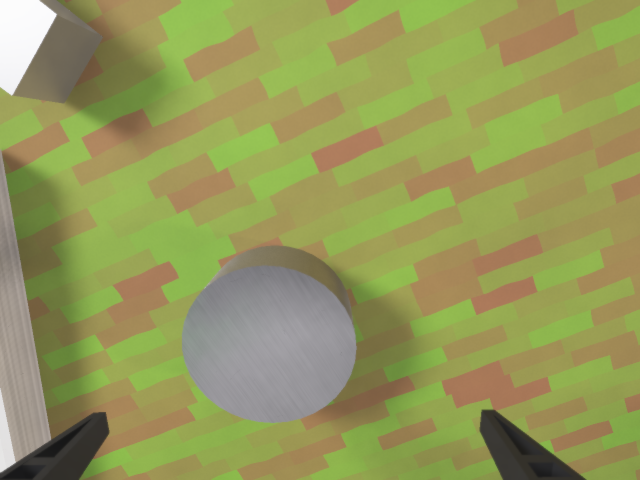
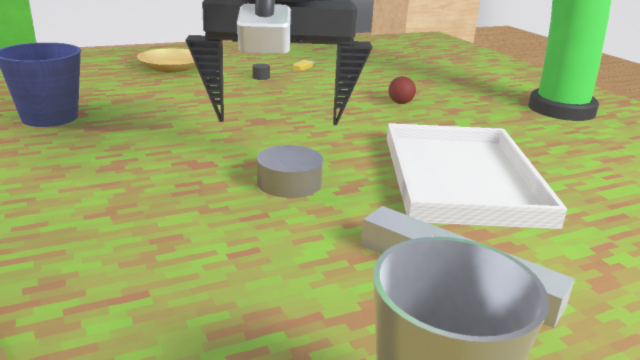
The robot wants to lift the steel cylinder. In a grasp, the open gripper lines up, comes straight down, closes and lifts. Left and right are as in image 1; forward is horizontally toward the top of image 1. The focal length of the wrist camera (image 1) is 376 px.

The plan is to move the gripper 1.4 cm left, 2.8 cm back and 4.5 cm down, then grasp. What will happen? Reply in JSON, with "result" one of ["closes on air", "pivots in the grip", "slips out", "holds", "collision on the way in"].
{"result": "slips out"}
